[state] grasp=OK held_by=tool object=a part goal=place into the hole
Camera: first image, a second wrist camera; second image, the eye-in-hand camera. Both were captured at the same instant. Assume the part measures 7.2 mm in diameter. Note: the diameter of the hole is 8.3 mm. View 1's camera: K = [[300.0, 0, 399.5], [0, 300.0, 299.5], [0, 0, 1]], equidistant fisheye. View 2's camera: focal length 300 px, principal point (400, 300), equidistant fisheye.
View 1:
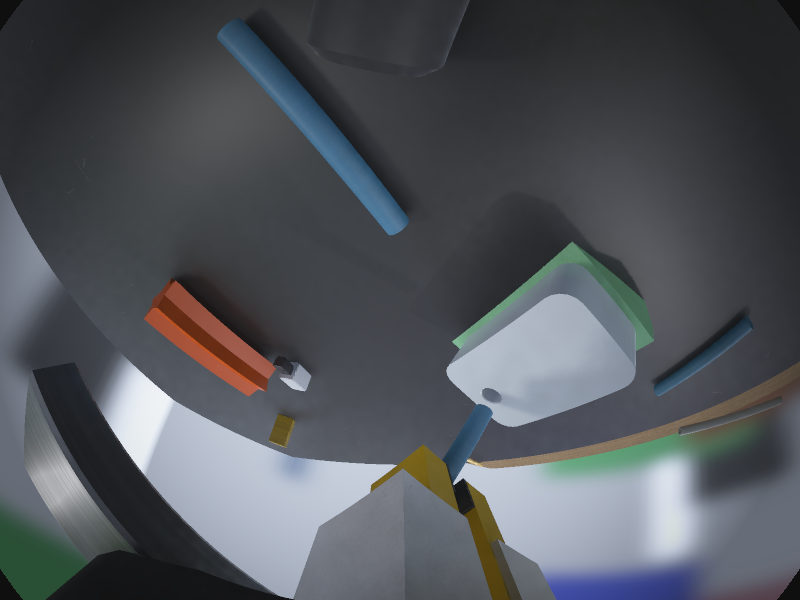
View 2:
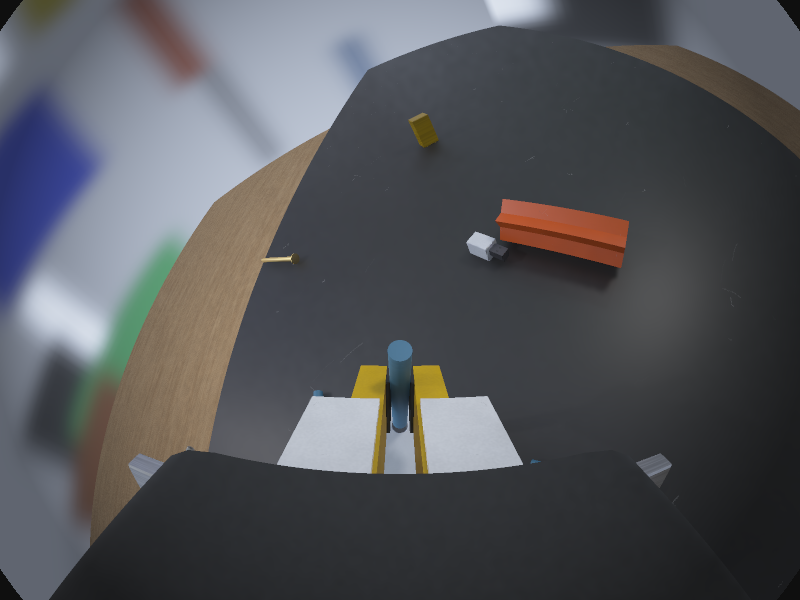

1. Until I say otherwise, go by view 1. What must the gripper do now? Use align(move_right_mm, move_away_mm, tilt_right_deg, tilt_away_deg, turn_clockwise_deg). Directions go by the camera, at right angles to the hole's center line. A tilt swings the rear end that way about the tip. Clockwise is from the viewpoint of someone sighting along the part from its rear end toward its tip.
align(-0.1, 0.2, 0, 0, 0)
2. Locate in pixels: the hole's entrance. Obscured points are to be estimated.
(491, 396)
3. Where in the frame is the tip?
(483, 410)
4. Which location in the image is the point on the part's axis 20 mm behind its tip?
(457, 455)
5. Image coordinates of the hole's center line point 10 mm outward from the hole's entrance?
(480, 416)
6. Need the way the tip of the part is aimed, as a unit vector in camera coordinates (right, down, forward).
[0.57, -0.54, 0.62]
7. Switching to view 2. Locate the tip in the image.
(399, 421)
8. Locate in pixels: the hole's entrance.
(399, 425)
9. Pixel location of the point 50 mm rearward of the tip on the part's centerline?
(400, 379)
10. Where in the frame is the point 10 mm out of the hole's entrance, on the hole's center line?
(399, 419)
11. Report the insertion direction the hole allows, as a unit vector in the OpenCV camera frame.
[0.00, 0.64, 0.77]
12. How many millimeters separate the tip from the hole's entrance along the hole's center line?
7 mm
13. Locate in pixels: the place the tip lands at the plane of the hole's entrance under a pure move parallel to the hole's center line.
(399, 425)
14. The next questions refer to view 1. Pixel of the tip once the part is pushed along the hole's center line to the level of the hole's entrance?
(491, 396)
